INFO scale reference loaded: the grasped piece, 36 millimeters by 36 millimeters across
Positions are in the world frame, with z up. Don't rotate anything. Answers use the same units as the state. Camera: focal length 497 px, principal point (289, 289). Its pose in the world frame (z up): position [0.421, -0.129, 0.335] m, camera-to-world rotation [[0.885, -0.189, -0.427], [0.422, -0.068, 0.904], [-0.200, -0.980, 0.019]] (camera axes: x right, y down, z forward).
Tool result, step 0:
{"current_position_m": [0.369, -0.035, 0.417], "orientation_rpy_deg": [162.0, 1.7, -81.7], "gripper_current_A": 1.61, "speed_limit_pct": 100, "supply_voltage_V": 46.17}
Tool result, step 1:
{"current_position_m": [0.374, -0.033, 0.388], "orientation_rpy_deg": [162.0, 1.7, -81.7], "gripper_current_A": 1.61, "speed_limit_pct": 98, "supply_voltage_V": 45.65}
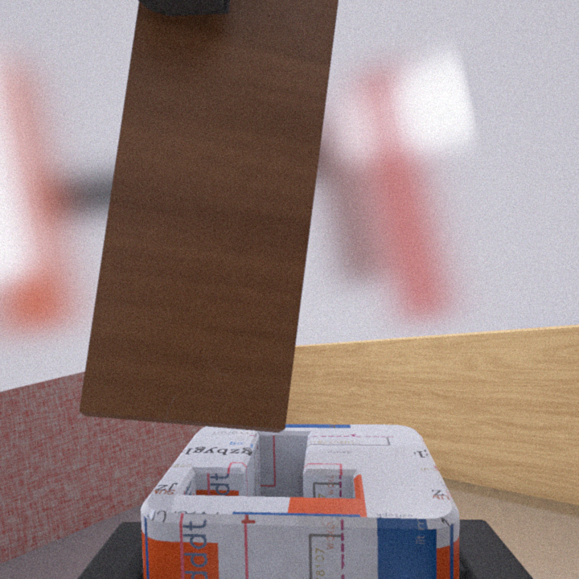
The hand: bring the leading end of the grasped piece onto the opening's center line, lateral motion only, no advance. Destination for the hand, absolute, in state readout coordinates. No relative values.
[0.385, -0.013, 0.386]
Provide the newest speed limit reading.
98%
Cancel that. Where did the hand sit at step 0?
[0.369, -0.035, 0.417]
